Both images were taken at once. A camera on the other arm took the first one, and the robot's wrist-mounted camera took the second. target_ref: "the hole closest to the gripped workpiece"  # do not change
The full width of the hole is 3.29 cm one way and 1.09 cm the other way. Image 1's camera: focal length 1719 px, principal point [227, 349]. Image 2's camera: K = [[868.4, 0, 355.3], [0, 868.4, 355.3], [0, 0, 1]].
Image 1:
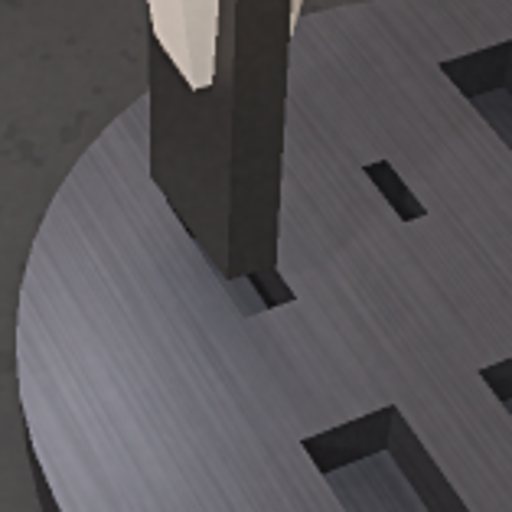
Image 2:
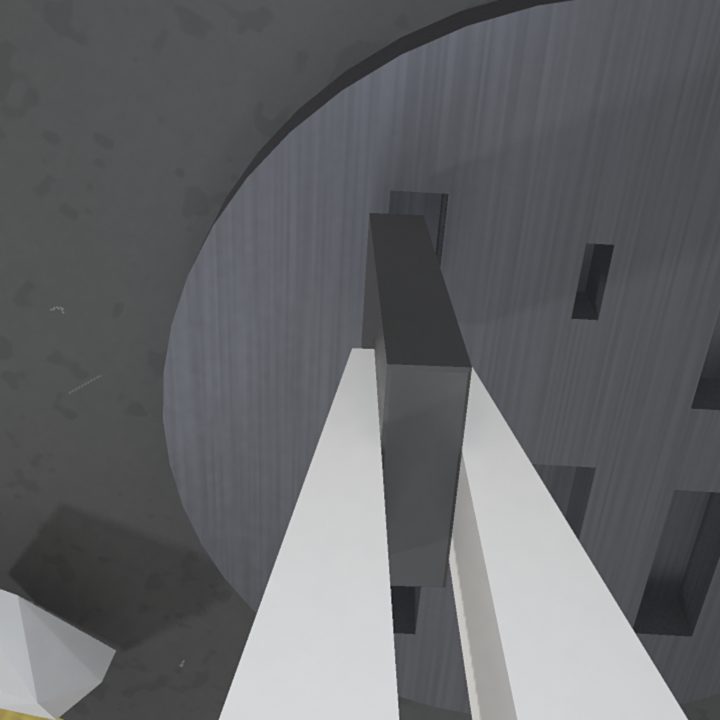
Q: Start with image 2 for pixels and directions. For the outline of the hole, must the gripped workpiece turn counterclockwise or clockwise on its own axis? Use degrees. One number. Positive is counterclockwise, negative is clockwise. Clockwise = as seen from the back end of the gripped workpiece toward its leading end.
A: 0
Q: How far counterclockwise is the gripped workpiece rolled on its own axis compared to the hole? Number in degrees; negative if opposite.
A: 0
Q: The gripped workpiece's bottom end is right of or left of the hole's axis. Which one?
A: left
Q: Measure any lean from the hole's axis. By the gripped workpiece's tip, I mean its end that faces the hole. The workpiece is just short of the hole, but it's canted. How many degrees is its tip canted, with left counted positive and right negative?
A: +3°
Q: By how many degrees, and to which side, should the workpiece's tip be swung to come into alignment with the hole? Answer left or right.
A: 3 degrees, right
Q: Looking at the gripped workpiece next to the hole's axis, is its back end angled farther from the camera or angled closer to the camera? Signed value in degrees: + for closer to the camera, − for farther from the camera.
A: 5
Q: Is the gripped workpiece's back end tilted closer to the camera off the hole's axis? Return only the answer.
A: yes
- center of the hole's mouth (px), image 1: [229, 248]
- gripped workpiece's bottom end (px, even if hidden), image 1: [211, 221]
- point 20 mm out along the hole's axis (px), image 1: [232, 172]
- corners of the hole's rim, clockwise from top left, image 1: [165, 200], [216, 182], [297, 299], [243, 318]
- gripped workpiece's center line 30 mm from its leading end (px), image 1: [214, 86]
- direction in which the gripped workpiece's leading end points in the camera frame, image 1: [-0.02, 0.71, 0.71]
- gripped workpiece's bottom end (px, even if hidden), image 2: [390, 295]
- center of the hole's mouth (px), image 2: [412, 272]
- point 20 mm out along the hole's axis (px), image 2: [415, 319]
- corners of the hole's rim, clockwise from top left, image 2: [390, 190], [448, 193], [431, 346], [378, 343]
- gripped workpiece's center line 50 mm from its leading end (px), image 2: [410, 428]
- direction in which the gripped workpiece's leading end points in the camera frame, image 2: [-0.02, -0.42, 0.91]
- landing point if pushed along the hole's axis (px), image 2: [389, 273]
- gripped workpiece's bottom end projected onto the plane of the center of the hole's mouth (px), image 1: [210, 258]
